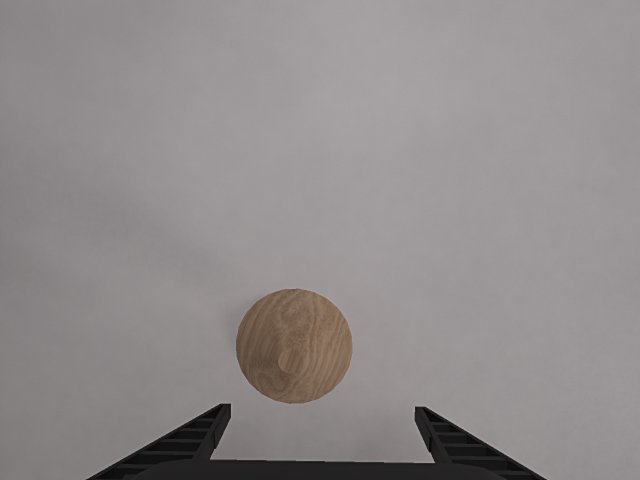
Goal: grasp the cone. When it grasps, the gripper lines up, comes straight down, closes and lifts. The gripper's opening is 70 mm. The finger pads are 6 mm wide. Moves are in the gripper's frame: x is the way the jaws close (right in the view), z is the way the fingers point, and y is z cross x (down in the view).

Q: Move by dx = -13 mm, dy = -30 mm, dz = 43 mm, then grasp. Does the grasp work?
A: No
